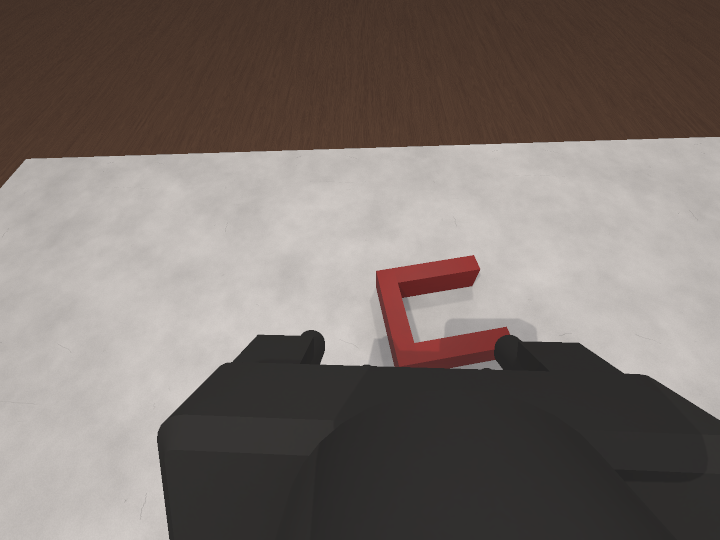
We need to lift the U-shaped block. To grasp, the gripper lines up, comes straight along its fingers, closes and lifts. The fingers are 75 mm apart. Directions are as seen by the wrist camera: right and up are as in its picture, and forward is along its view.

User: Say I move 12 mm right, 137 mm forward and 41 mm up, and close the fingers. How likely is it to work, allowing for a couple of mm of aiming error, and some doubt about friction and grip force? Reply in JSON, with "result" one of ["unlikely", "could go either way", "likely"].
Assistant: {"result": "unlikely"}

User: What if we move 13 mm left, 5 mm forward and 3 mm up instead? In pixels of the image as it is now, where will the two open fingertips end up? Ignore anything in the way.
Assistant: (299, 335) and (461, 339)

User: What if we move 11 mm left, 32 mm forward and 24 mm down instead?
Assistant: (310, 375) and (448, 379)
